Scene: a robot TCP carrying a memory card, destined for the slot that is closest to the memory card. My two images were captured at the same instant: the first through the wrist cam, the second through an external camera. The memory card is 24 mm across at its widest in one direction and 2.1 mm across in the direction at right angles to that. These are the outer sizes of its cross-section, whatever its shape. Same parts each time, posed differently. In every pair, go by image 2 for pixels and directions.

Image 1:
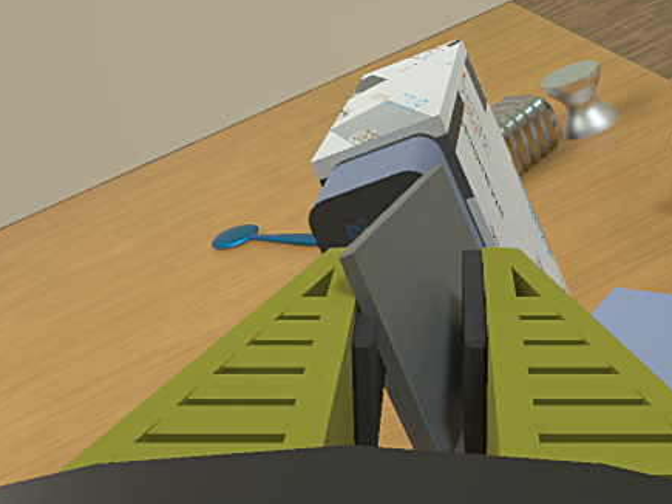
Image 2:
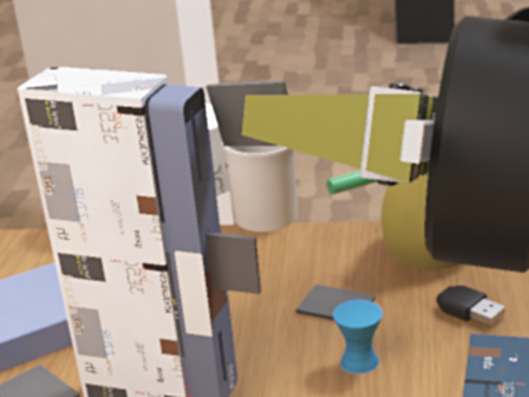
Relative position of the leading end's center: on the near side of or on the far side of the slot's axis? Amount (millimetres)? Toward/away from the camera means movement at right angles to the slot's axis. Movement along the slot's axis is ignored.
9.4 mm to the far side
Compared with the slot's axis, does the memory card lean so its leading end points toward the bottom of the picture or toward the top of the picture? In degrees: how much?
5.2 deg down
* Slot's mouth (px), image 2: [197, 151]
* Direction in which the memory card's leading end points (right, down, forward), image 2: [-0.91, -0.03, 0.42]

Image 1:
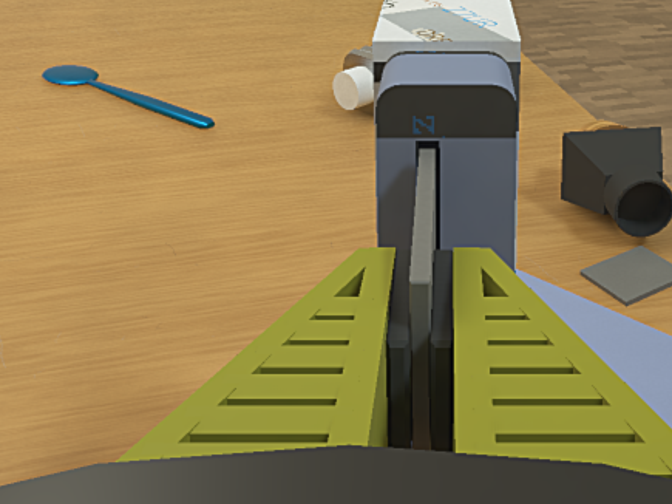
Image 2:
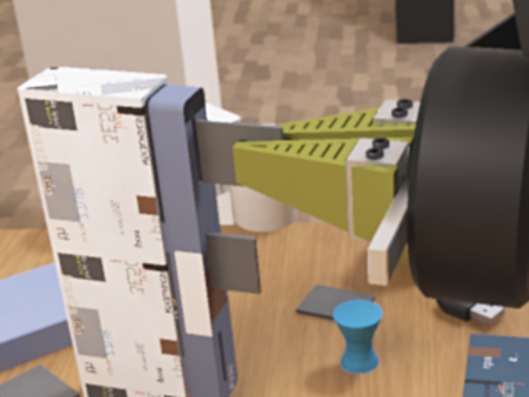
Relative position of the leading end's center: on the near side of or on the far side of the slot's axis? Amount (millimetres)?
0.0 mm
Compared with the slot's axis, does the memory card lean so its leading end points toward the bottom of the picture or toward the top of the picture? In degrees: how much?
0.0 deg
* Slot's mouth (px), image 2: [197, 151]
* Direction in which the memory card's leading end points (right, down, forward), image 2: [-0.97, -0.11, 0.22]

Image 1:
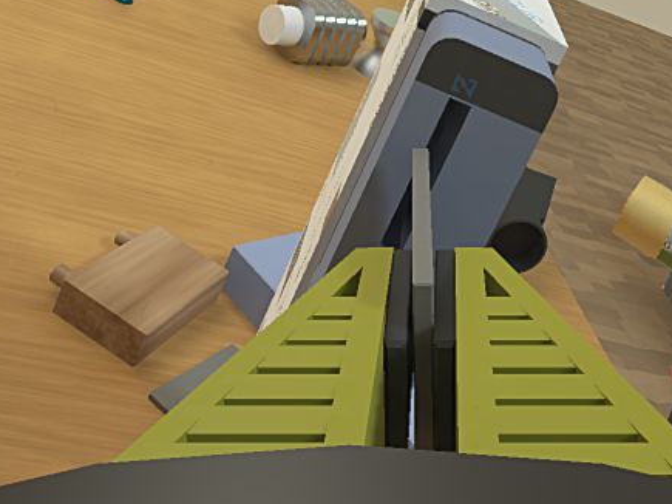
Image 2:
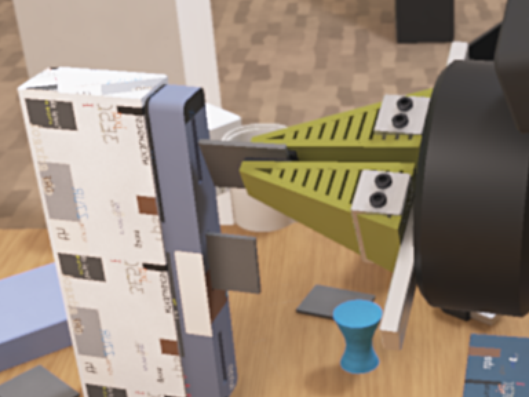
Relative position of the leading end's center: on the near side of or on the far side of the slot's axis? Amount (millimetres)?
4.5 mm to the far side
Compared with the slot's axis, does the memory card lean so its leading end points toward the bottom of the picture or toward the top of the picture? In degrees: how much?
1.4 deg down
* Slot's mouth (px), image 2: [197, 151]
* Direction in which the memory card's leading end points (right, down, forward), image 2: [-0.98, -0.08, 0.19]
